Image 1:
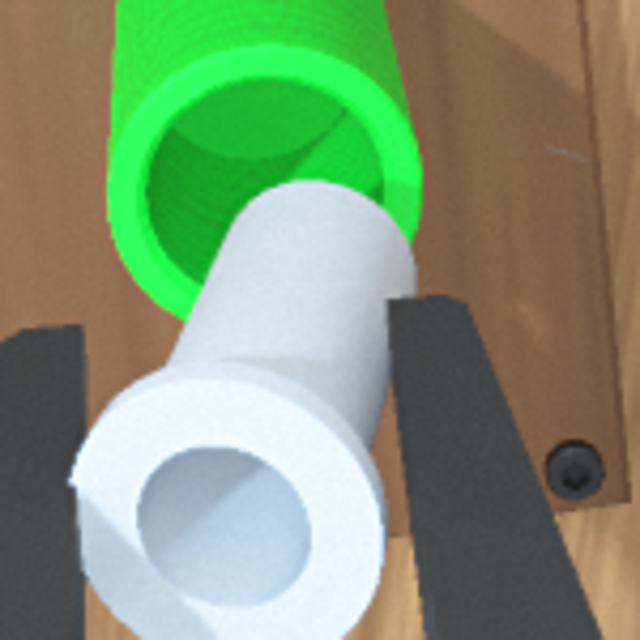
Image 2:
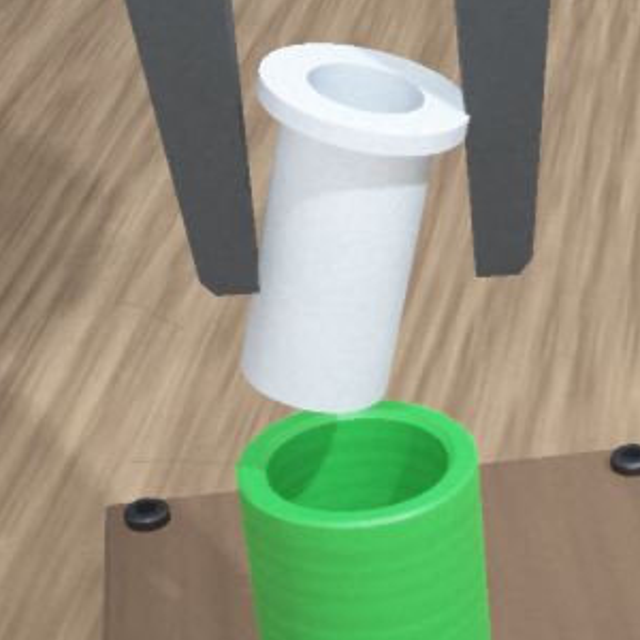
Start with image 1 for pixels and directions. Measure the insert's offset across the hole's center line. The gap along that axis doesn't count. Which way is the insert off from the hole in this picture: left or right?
right
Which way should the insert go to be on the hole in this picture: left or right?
left
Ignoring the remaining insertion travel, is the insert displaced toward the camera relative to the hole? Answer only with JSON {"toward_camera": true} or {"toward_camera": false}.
{"toward_camera": false}
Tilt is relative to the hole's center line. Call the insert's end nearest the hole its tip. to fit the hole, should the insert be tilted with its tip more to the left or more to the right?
left
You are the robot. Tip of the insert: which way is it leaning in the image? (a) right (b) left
a
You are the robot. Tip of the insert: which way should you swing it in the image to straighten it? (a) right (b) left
b
